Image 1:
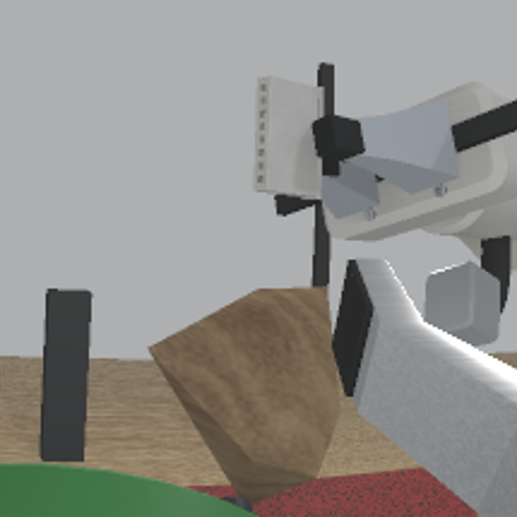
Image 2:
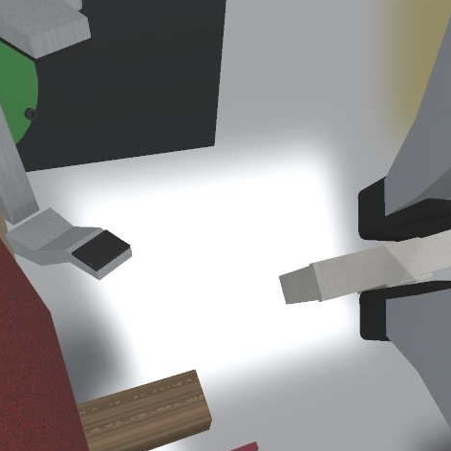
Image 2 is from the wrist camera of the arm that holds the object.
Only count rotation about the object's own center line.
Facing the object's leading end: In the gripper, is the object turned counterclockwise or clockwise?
clockwise

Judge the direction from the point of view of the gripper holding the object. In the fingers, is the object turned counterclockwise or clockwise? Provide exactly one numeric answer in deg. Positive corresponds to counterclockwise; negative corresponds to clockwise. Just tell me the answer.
14

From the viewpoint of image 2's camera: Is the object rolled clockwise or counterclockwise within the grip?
counterclockwise

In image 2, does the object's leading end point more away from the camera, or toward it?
away

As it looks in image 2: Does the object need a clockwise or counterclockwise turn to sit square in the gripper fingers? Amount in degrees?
clockwise, 14°
